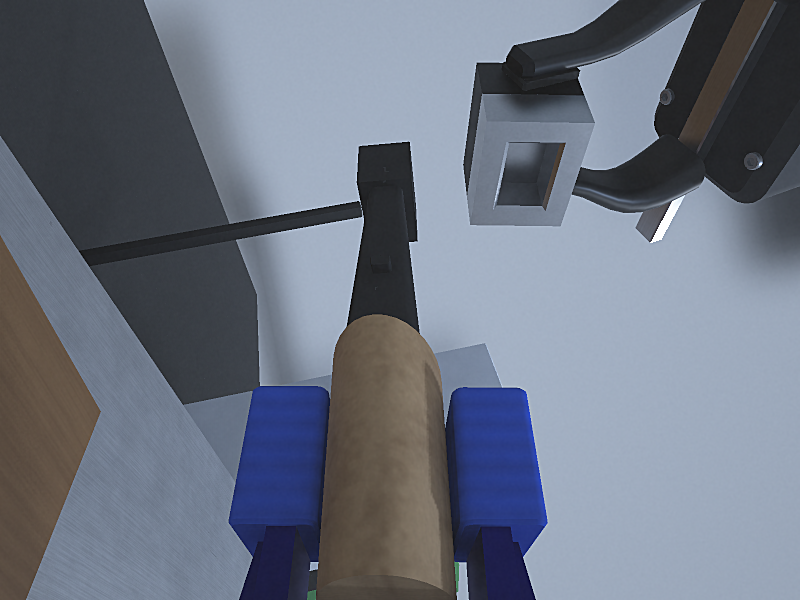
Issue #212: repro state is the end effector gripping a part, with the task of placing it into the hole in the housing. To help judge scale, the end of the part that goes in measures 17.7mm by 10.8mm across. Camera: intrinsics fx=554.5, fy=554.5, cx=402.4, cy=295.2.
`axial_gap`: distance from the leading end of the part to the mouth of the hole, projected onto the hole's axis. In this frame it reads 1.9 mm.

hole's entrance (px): (527,178)
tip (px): (388,175)
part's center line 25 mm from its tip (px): (389,257)
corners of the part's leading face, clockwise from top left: (360,145), (408,141), (414,202), (371,205)
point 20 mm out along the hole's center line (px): (541,241)
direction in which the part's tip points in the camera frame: [-0.02, -0.78, 0.63]
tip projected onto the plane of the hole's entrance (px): (388,170)
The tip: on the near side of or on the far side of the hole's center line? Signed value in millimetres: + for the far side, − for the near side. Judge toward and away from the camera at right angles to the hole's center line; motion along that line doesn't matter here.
-7.6
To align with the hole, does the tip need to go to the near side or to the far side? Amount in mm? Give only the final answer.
far side, 7.6 mm
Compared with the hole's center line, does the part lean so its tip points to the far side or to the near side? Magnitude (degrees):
0°
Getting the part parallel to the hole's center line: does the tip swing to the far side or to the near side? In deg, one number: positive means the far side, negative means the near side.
0
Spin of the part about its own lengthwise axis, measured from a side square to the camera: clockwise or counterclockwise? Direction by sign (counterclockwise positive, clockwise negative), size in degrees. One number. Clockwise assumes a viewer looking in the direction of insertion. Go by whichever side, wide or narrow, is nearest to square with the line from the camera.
6
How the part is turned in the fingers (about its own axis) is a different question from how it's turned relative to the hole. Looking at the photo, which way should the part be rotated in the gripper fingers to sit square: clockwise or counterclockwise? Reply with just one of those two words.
clockwise
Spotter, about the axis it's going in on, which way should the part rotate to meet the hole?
Clockwise
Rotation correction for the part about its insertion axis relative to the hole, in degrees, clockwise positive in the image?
+7
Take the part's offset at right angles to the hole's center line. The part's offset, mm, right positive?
-30.6 mm
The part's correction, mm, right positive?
30.6 mm
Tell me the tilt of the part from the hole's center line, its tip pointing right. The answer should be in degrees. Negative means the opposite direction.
-1
